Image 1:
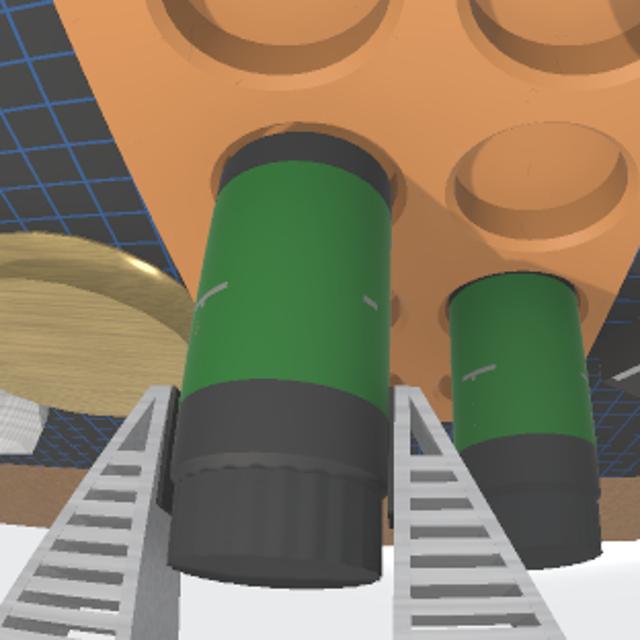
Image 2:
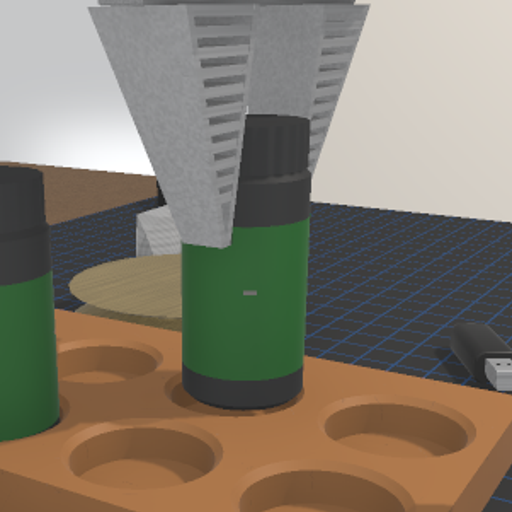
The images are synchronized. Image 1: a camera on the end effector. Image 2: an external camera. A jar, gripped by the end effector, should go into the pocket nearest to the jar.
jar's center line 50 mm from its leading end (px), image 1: [284, 412]
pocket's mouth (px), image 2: [233, 388]
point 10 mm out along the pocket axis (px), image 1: [304, 231]
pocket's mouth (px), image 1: [308, 194]
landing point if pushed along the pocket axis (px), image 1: [306, 185]
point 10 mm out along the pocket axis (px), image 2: [234, 356]
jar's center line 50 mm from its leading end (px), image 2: [245, 221]

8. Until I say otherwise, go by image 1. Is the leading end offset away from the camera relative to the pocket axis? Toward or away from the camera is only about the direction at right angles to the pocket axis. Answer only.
no
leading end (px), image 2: [241, 389]
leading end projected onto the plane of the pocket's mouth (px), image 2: [241, 390]
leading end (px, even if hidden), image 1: [306, 186]
